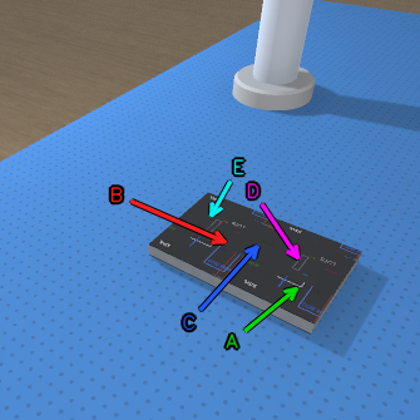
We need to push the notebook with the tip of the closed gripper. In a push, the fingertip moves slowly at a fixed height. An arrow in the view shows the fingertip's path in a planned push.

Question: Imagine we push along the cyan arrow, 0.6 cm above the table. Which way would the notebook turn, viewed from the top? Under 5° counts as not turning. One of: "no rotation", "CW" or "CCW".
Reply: CCW
